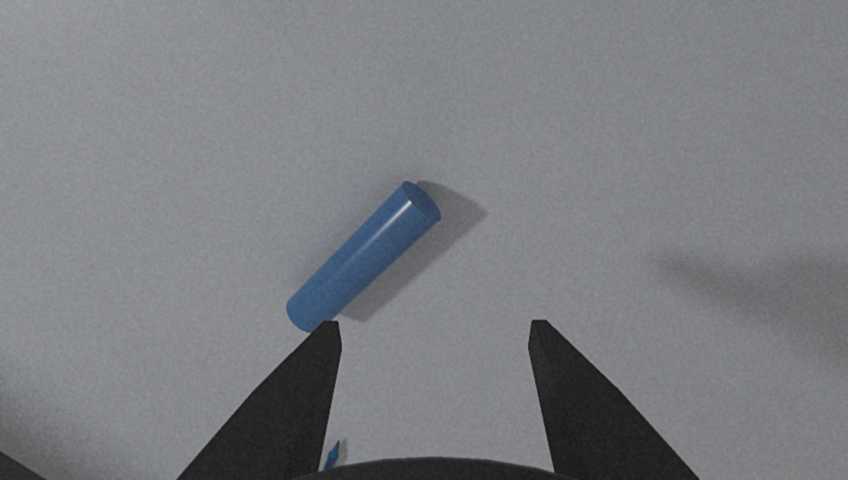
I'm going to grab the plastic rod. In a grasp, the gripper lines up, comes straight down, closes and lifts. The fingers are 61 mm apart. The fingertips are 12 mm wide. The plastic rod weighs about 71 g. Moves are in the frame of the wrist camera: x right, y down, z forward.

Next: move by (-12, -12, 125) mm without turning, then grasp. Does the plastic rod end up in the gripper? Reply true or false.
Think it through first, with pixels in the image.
Open fingertips: (360, 269) and (459, 269)
Their height above the table: 17 mm
Way in: a finger hits the plastic rod at (356, 275).
Answer: false

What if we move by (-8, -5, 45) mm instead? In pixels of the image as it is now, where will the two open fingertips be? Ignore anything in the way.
(341, 298) and (484, 298)

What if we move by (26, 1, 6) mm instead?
(421, 331) and (603, 330)
